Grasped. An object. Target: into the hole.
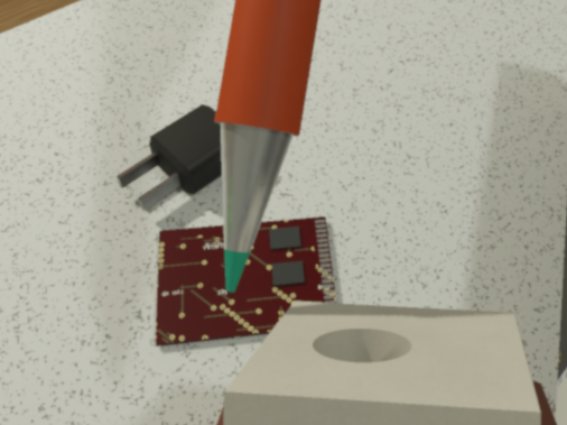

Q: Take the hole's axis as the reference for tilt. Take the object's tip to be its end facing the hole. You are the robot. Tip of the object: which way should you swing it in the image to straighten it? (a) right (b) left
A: a
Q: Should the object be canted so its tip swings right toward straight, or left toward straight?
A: Right
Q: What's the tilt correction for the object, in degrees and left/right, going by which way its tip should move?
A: 8° right
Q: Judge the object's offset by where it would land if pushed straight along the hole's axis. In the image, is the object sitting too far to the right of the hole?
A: No
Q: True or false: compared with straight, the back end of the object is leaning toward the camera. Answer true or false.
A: false
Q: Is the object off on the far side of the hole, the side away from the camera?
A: Yes
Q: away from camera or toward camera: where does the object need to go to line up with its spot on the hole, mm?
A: toward camera, 18.7 mm
